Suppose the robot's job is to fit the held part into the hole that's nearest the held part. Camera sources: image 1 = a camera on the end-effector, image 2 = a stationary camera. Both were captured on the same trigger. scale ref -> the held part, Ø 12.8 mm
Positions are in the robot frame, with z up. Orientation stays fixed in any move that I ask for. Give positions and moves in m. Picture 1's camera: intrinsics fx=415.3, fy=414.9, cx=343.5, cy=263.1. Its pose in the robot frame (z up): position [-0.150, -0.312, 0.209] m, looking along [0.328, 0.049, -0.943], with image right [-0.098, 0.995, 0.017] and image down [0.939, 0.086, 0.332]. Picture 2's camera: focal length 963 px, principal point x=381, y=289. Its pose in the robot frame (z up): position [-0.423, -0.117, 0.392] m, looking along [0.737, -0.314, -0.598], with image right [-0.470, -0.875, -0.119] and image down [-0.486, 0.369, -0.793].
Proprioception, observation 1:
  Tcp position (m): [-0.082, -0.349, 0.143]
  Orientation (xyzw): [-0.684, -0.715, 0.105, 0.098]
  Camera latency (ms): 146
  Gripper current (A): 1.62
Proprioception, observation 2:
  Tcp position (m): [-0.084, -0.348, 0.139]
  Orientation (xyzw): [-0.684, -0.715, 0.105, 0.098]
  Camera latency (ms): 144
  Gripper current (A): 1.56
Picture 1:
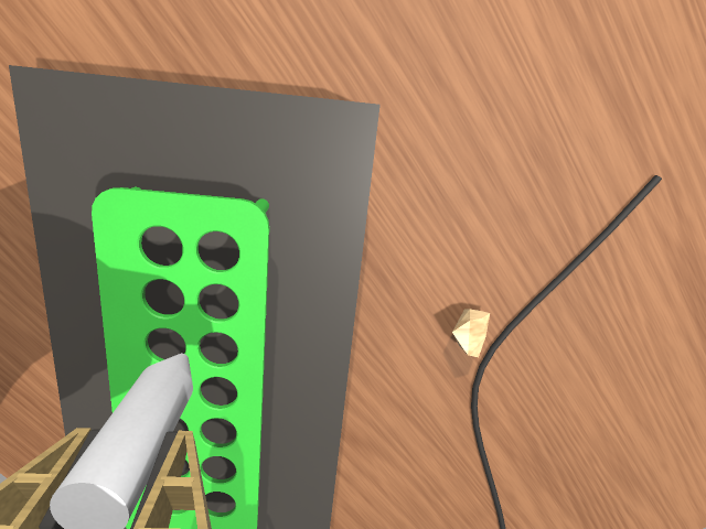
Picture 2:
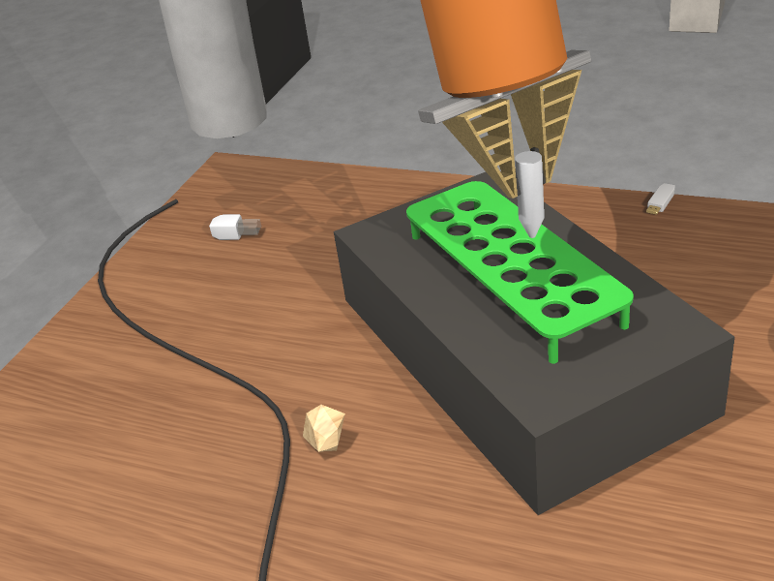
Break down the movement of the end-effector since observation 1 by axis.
[-0.002, 0.001, -0.004]

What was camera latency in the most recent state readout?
144 ms

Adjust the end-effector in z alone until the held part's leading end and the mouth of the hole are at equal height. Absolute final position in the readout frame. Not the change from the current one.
[-0.084, -0.348, 0.104]
